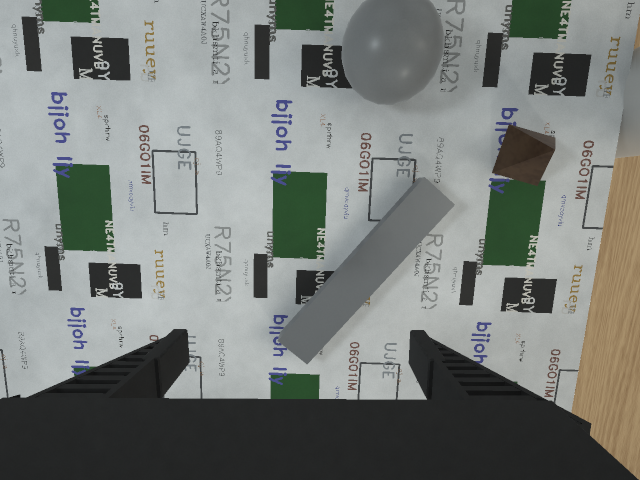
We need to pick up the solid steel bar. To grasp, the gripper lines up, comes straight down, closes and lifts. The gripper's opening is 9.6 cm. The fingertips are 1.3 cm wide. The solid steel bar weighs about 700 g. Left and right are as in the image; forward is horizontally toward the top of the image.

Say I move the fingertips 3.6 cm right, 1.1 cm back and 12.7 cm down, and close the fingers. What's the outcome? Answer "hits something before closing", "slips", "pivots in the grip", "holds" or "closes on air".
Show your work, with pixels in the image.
Open fingertips: (295, 285) and (410, 285)
Their height above the table: 0.4 cm
Way in: clear.
The fingers overlap it by 1.2 cm from their tips.
Width at the pads: 5.3 cm
Once gripped, the pads press on it about 30° from head-on.
Weight: about 700 g
Center of mass: (361, 272), 1.7 cm horizontally from the middle of where it's gripped
That's more twist than the pads can resist.
Answer: pivots in the grip
